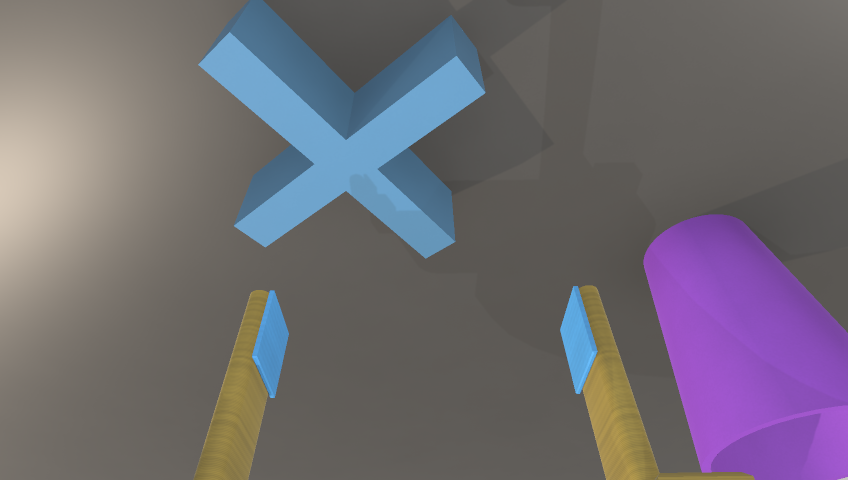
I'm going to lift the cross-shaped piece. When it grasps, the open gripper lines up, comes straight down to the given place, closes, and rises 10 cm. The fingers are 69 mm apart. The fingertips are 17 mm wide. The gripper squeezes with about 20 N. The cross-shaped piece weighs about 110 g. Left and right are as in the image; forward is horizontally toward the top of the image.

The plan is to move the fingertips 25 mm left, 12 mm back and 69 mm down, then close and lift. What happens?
The fingers miss it, and close on air.

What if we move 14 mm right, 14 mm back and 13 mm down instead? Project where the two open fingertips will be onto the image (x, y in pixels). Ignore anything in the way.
[351, 307] and [596, 304]

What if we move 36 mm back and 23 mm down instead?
[317, 323] and [529, 320]

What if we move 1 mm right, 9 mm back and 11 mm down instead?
[299, 299] and [552, 295]

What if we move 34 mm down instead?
[304, 219] and [541, 215]
